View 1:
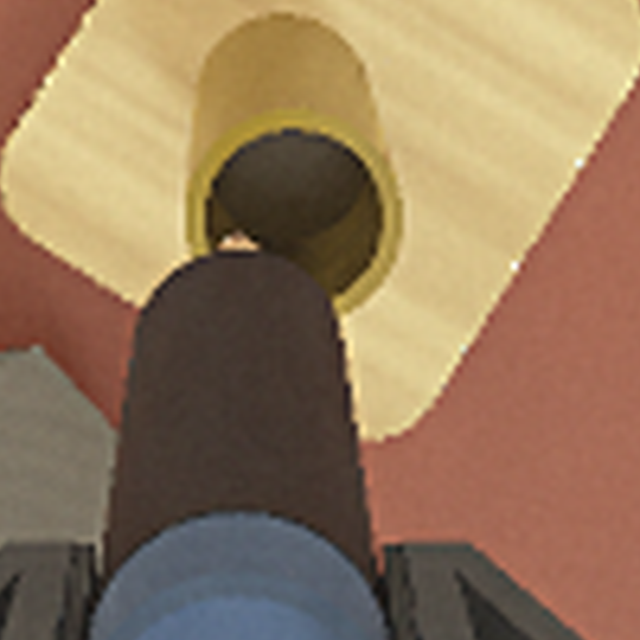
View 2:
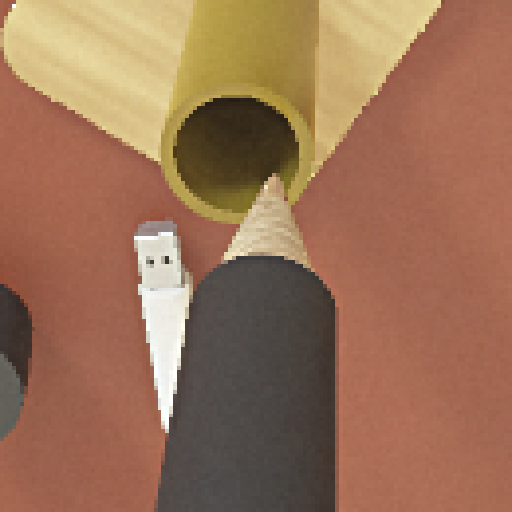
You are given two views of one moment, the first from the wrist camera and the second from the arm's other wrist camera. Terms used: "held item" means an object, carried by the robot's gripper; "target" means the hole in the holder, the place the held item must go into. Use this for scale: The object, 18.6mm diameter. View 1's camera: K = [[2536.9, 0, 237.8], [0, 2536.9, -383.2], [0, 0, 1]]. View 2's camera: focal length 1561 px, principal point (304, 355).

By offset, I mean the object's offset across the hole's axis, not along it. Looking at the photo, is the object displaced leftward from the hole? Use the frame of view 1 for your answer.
Yes

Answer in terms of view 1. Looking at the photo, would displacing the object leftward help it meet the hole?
No

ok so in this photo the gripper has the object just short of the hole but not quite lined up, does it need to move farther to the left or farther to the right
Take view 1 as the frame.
farther to the right
